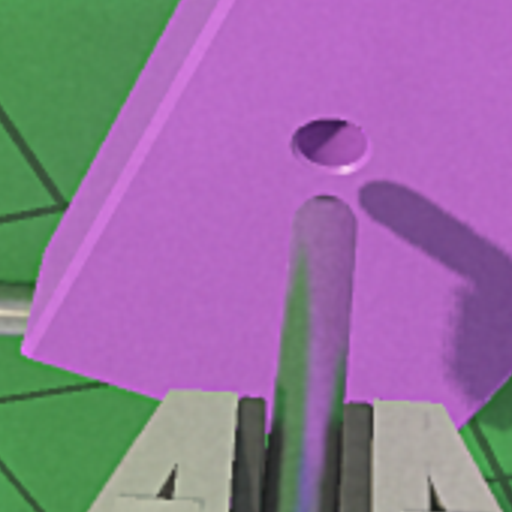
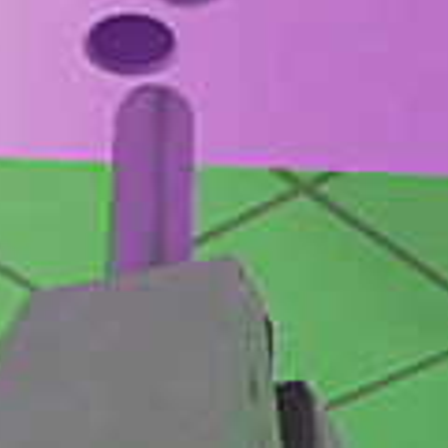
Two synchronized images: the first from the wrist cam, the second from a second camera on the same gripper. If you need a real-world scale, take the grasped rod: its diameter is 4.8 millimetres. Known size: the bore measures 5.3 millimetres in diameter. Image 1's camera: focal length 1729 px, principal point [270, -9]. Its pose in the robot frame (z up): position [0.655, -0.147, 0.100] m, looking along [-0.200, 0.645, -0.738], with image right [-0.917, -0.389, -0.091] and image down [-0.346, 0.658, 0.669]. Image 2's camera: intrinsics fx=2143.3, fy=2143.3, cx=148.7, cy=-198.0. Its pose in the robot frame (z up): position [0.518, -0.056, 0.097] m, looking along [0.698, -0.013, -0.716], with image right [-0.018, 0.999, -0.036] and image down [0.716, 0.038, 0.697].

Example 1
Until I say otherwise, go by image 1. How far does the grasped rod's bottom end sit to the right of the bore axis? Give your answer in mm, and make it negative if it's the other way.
0

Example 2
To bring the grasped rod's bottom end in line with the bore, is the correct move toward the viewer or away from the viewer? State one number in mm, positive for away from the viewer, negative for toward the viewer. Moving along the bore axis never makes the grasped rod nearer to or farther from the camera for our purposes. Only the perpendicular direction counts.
-2

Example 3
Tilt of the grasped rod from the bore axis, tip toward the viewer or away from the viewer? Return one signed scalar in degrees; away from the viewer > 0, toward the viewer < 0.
0
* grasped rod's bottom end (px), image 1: [326, 203]
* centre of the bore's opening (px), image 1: [331, 147]
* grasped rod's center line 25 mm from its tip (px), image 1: [299, 504]
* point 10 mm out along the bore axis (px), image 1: [322, 251]
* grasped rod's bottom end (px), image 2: [155, 92]
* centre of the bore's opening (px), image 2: [131, 45]
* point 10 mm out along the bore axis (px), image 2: [124, 178]
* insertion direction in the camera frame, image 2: [0.04, -0.70, 0.72]
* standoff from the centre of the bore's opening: 4 mm
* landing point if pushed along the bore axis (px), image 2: [157, 40]
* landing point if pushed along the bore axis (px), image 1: [330, 162]
